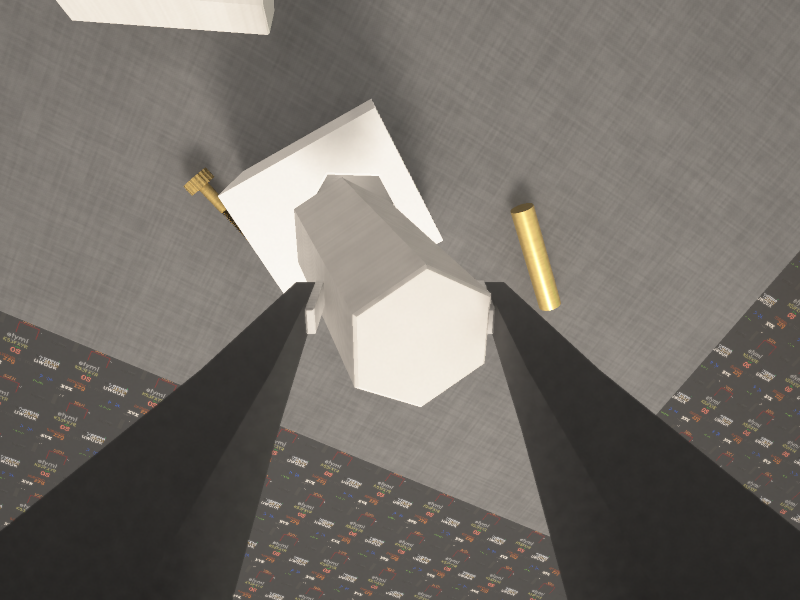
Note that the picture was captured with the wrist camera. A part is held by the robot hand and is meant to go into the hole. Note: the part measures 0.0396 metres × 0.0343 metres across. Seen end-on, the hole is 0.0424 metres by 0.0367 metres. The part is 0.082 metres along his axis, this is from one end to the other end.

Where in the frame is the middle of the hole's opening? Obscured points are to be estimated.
[352, 218]
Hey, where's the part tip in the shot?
[342, 230]
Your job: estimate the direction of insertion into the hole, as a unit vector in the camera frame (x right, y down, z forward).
[-0.07, -0.40, 0.91]
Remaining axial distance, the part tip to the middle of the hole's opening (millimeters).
35.6 mm
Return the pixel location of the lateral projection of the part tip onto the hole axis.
[352, 244]
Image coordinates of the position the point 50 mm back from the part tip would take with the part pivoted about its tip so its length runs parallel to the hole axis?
[339, 281]
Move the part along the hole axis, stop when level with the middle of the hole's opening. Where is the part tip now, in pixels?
[344, 206]
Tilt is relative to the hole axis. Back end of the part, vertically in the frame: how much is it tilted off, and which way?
3°, down
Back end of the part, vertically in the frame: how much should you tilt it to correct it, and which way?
3°, up
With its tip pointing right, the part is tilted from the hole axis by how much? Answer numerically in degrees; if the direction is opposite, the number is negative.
-15
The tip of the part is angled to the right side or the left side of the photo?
It is angled to the left side.
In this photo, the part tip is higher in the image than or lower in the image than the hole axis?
Higher
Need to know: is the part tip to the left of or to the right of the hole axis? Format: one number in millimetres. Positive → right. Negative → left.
-3.3
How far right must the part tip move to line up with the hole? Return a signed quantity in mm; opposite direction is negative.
3.3
